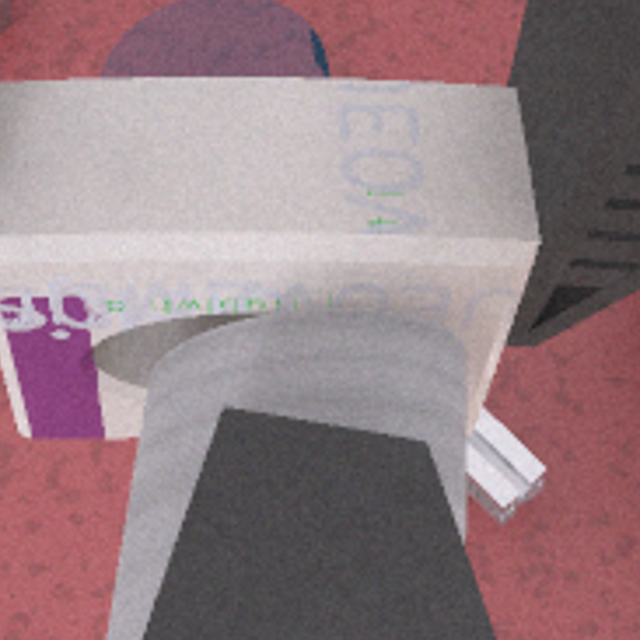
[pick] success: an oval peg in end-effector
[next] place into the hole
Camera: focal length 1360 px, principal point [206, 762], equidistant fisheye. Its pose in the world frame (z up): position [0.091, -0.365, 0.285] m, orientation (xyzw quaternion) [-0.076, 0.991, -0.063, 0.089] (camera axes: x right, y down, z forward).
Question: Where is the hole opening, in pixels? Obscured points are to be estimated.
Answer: [256, 366]
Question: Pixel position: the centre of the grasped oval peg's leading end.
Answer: [303, 368]
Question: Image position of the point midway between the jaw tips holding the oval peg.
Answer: [292, 526]
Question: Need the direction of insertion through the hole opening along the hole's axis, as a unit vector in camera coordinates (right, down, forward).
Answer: [0.00, -0.97, 0.26]
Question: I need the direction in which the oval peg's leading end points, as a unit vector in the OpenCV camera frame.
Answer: [0.11, -0.91, 0.40]
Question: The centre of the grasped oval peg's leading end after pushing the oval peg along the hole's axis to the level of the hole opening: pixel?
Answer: [302, 345]
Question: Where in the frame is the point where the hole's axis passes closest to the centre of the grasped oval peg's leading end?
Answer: [256, 389]
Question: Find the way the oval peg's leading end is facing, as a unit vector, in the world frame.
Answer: [0.10, -0.96, -0.28]
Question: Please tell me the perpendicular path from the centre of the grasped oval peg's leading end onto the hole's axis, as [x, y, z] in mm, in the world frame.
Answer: [4.1, 1.1, -2.7]
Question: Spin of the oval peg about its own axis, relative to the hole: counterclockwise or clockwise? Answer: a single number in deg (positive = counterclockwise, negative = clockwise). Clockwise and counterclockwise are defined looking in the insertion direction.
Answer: 21
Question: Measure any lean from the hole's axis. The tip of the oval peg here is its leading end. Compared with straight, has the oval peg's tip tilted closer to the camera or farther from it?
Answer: Farther from the camera.
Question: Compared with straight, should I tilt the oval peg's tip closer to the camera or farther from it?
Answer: Closer to the camera.
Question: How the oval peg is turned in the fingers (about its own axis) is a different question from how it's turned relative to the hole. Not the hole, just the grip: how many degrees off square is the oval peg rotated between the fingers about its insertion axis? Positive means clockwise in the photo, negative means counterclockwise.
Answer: -28°
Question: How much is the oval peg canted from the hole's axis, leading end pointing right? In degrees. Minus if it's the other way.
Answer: 6
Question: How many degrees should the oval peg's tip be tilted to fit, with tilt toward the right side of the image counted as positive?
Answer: -6°
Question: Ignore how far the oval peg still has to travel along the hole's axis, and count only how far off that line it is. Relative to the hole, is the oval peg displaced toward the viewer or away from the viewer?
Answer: Toward the viewer
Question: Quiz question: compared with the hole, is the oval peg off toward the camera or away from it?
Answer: Toward it
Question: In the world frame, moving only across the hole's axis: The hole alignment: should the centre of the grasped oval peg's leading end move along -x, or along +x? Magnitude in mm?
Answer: 4 mm +x
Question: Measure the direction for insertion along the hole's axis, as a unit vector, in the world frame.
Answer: [0.18, -0.98, -0.12]
